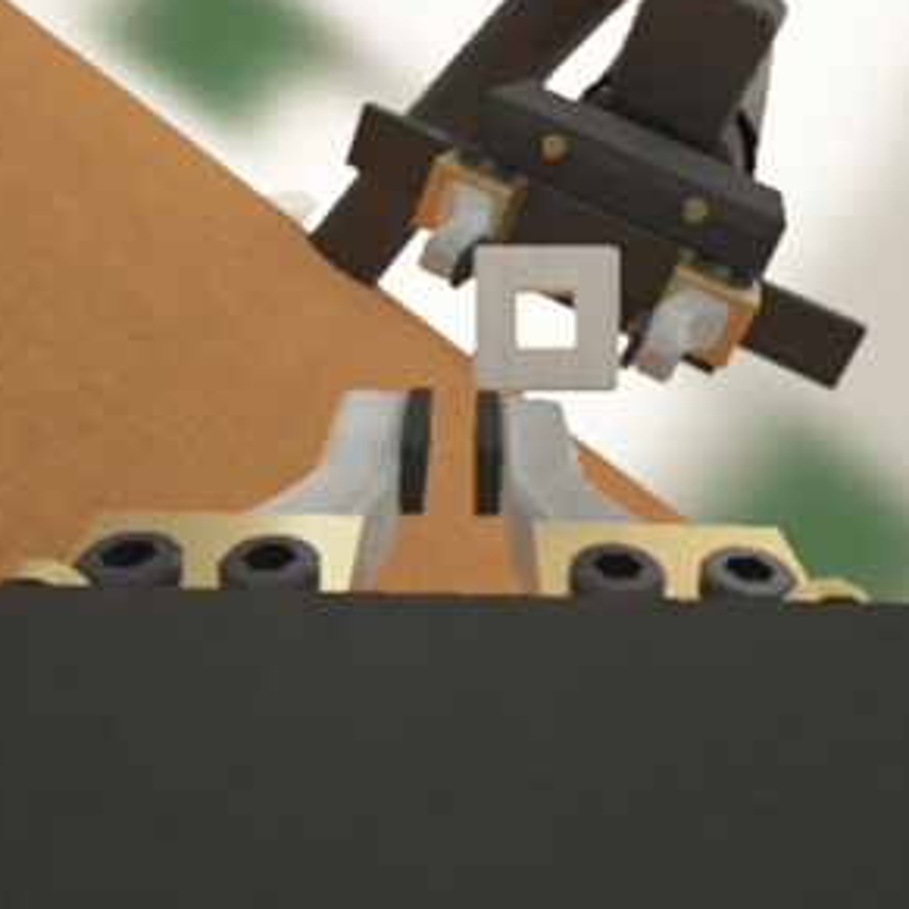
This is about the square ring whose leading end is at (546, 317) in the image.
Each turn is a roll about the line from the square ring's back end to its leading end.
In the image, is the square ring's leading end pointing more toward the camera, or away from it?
Toward

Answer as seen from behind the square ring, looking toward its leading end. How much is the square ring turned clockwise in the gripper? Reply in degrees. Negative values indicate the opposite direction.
25
